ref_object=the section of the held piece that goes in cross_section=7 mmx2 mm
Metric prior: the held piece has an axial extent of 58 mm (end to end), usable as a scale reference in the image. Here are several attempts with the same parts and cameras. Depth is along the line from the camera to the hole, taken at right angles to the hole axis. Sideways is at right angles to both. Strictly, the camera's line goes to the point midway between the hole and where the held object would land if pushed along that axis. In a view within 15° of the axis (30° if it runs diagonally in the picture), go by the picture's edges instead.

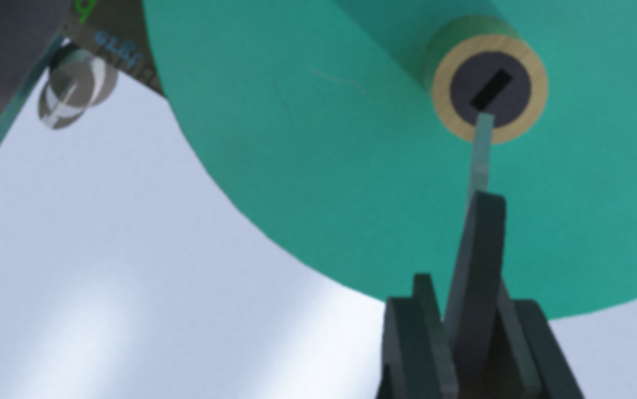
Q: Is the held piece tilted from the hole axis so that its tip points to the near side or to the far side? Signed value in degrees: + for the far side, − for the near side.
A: -0.6

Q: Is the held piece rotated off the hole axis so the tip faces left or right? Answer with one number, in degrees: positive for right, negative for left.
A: 15.7
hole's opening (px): [490, 90]

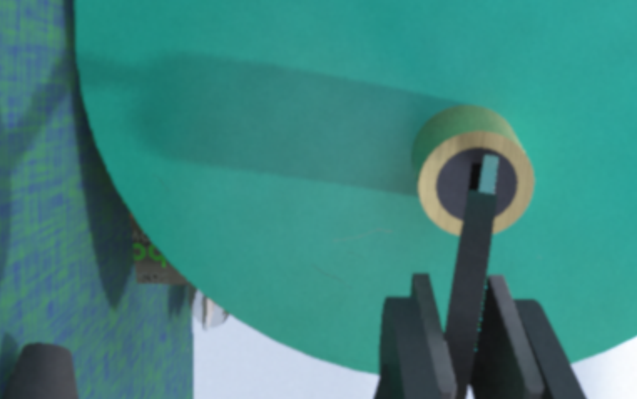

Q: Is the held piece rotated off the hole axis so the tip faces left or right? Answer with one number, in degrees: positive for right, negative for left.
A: 12.2
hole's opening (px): [477, 185]

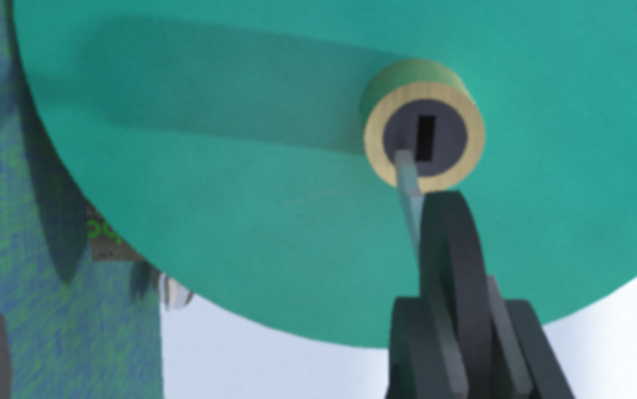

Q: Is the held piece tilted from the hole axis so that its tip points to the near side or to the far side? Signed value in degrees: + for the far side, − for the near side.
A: -0.2

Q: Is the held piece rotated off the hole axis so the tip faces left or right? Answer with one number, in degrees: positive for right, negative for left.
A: -0.6
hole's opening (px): [425, 138]

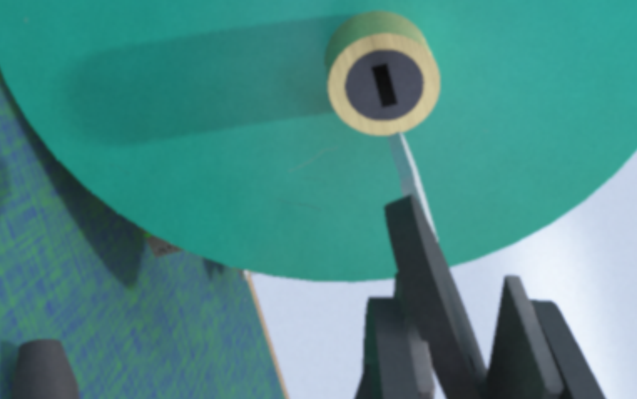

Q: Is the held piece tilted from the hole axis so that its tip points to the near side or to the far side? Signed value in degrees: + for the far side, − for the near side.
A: 0.1

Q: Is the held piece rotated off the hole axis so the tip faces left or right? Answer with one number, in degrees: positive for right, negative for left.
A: -0.2
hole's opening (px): [384, 85]

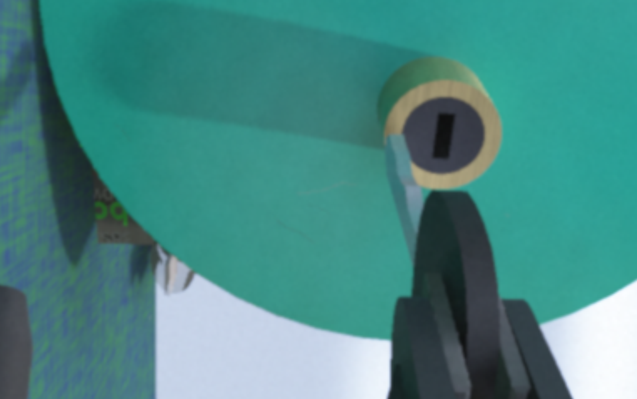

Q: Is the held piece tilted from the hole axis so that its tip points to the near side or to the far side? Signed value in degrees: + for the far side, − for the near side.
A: -3.6

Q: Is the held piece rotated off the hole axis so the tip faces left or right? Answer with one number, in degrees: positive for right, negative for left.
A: -1.4
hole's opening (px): [443, 136]

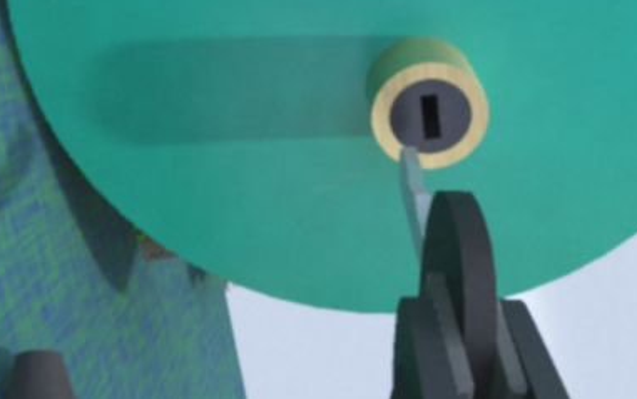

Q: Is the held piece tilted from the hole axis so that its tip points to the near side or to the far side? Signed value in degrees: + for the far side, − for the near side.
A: 3.4
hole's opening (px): [430, 117]

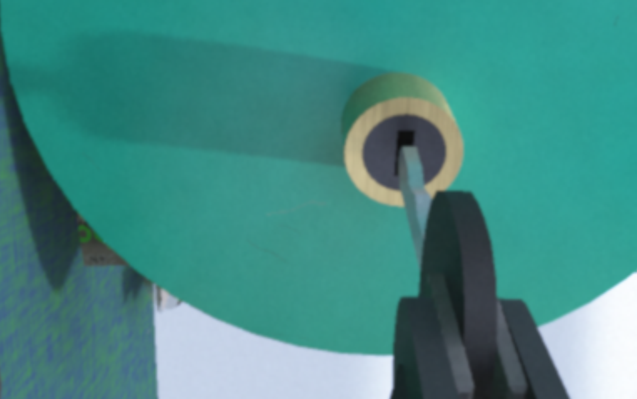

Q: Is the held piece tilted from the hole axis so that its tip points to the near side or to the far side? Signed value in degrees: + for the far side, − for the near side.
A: 0.0

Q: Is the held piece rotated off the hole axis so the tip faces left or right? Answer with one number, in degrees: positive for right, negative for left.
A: 0.0
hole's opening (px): [404, 153]

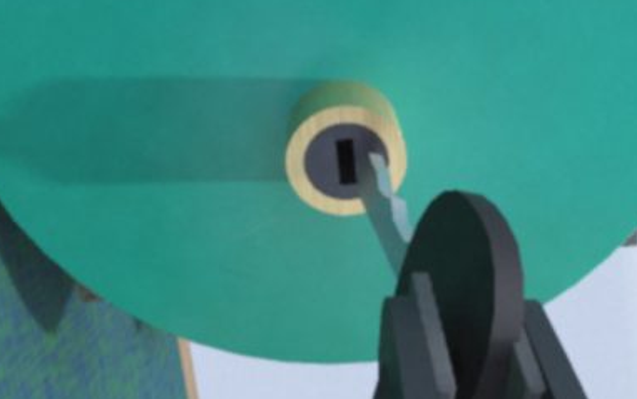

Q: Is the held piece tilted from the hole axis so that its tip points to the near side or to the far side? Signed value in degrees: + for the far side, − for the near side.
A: 0.3

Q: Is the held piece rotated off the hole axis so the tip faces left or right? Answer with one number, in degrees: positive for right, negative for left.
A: -7.3
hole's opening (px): [346, 162]
